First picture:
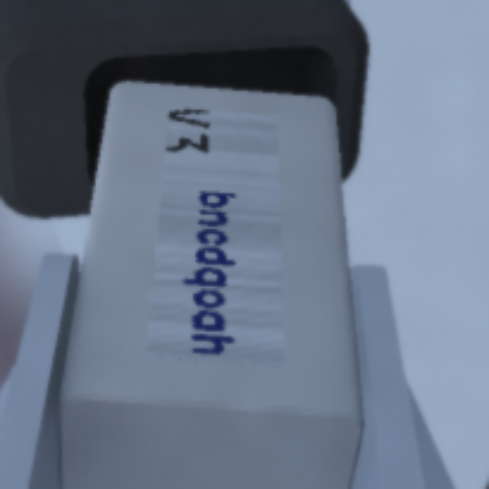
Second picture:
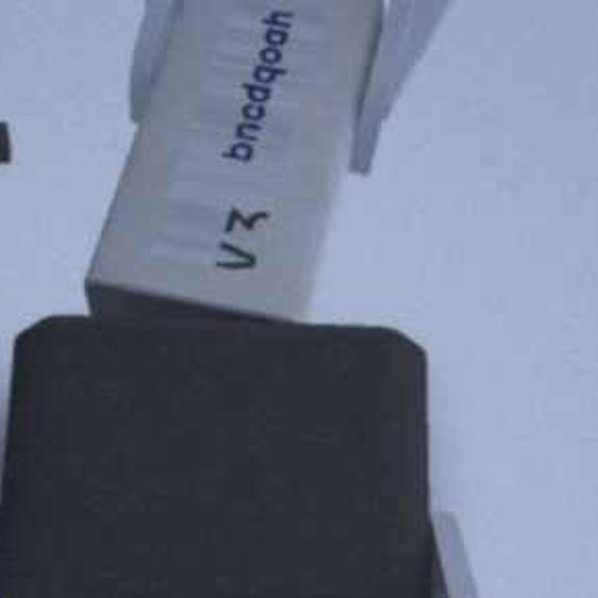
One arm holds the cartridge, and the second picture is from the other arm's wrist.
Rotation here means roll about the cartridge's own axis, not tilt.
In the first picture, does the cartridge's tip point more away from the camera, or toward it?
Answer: away

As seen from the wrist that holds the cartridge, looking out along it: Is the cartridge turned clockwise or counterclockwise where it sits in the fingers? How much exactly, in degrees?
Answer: 2.7° clockwise

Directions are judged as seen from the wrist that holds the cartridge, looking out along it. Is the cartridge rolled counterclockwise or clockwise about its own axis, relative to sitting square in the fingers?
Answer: clockwise

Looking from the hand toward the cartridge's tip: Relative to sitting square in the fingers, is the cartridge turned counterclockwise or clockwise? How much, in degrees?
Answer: 2.7° clockwise

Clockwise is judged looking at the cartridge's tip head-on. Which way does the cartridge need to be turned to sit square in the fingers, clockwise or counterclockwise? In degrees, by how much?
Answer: 2.7° clockwise
